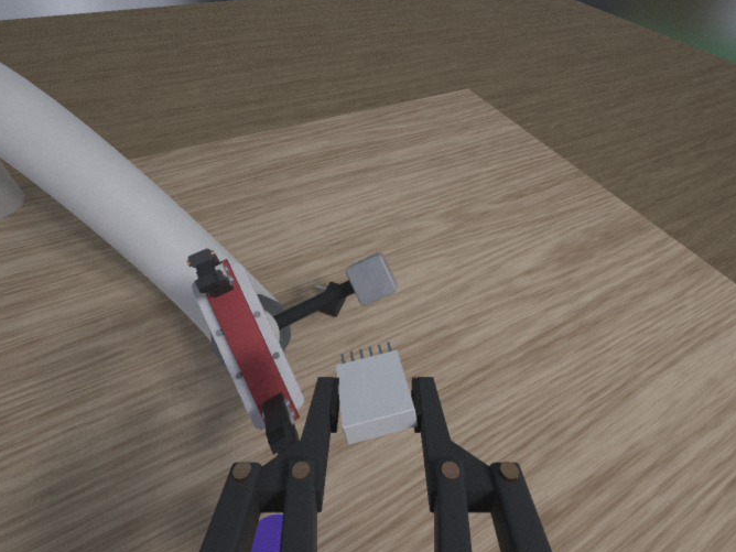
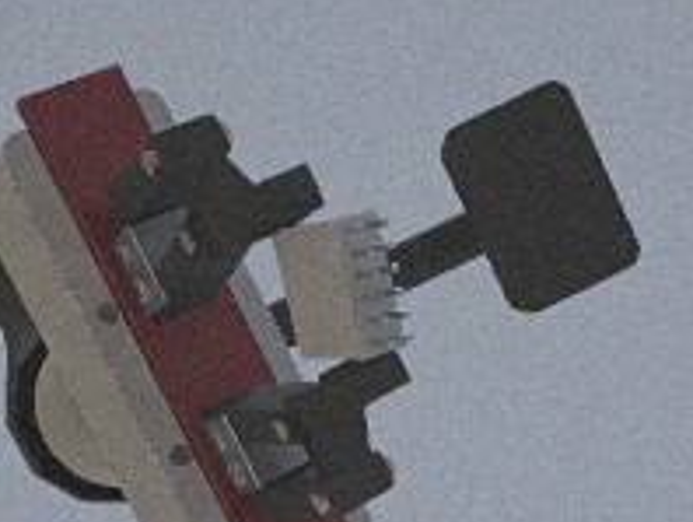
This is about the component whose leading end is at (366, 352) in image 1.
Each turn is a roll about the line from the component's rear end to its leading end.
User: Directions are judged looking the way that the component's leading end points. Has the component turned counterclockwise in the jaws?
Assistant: Yes
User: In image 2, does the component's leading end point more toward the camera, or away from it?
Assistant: Toward
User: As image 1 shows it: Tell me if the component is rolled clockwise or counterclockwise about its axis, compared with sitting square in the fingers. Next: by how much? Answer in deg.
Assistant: Counterclockwise, 10°
